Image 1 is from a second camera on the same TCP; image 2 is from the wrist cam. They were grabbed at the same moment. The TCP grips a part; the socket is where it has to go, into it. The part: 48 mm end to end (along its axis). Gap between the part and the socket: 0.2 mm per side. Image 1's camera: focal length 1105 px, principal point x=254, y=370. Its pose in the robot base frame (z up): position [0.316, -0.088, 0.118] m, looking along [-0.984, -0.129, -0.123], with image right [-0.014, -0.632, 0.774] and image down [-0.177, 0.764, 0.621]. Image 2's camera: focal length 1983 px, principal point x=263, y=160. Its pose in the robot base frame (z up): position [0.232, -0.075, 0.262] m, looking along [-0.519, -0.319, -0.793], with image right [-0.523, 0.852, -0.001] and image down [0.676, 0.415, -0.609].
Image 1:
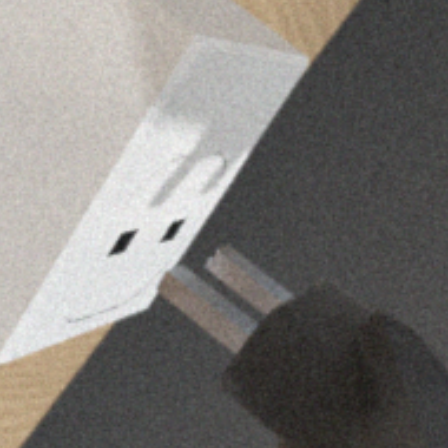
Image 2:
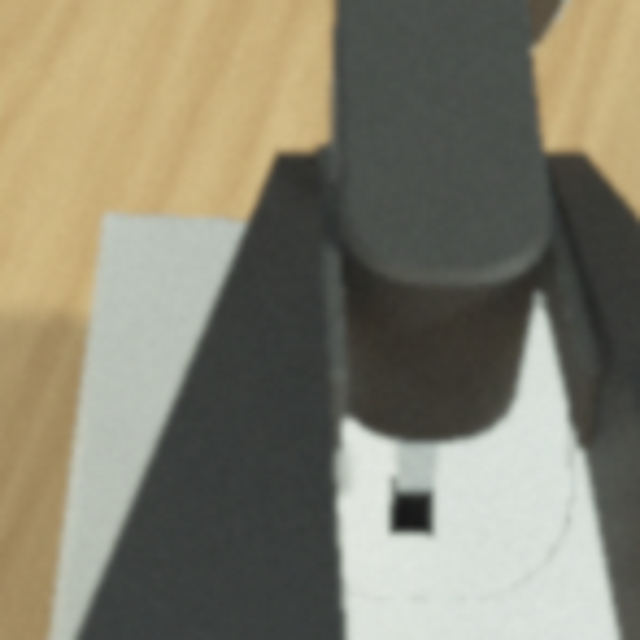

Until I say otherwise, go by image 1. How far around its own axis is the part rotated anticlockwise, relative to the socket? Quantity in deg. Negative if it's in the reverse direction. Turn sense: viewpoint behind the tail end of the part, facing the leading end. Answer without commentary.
3
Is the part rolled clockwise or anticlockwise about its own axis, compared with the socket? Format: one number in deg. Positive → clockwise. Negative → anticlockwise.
-3
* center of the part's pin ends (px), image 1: x=192, y=264
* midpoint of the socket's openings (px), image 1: x=149, y=236
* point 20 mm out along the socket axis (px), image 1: x=235, y=305
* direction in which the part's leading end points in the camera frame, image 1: [-0.77, -0.62, 0.13]
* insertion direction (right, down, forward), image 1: [-0.77, -0.62, 0.12]
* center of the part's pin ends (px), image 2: x=408, y=376
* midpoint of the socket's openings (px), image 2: x=412, y=418
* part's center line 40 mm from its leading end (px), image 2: x=432, y=156
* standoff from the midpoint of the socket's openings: 9.6 mm
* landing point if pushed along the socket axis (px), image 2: x=404, y=420
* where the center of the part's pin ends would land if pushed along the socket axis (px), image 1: x=151, y=232
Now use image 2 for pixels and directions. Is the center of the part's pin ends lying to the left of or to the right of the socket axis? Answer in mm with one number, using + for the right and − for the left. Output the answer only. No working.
-1.0
